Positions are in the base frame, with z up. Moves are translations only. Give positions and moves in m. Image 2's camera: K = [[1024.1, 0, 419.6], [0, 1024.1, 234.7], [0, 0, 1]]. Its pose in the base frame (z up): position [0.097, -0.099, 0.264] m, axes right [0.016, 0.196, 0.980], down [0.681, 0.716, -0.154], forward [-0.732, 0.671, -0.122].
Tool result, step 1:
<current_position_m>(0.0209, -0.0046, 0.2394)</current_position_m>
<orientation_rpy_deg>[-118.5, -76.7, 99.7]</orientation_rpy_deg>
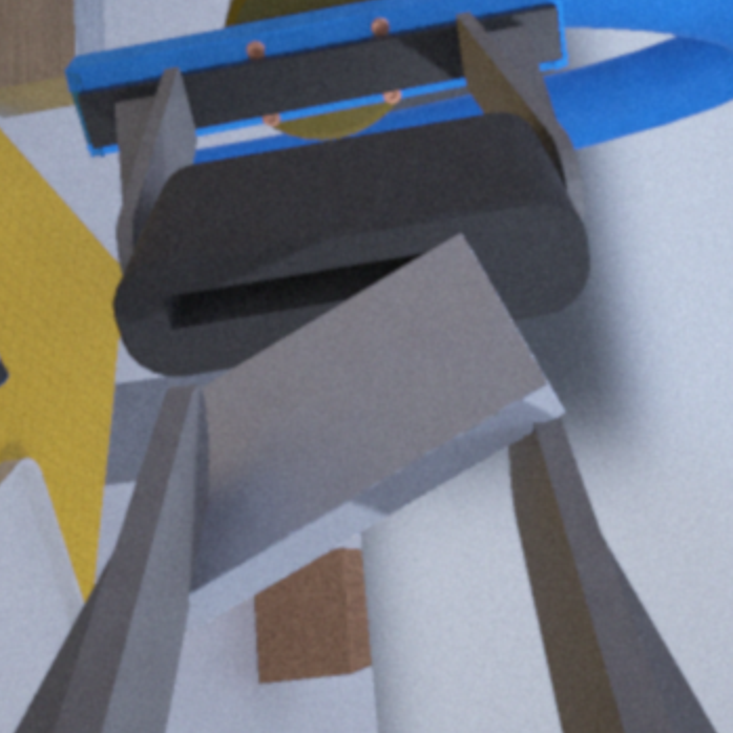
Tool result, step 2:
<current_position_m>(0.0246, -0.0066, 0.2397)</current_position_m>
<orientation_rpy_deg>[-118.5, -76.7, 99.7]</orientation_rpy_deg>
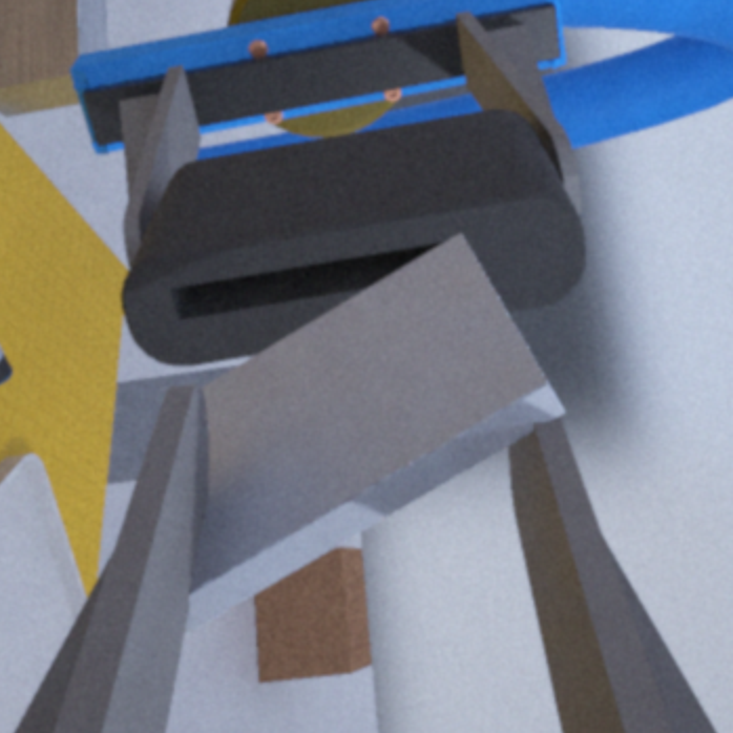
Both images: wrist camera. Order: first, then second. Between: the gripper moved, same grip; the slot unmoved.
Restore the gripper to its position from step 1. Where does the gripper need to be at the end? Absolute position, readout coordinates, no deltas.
(0.0209, -0.0046, 0.2394)

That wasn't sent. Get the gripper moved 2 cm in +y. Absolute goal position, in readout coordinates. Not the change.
(0.0246, 0.0134, 0.2397)

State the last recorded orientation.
[-118.5, -76.7, 99.7]
